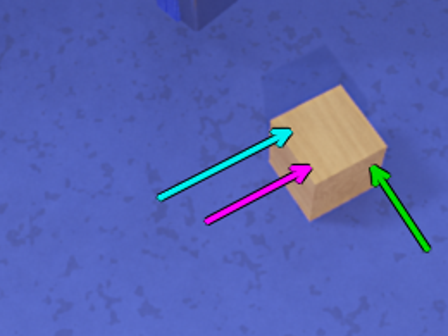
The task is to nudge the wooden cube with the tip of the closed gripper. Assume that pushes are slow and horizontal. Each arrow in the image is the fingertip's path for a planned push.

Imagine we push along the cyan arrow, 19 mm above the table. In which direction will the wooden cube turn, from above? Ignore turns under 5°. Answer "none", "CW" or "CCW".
CW
